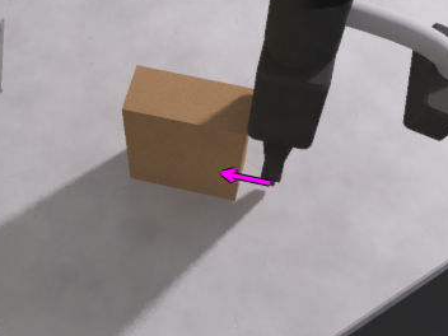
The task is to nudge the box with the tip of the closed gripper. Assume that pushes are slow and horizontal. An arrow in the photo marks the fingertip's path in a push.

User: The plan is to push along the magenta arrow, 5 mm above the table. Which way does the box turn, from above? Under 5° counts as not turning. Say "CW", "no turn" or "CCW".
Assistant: no turn
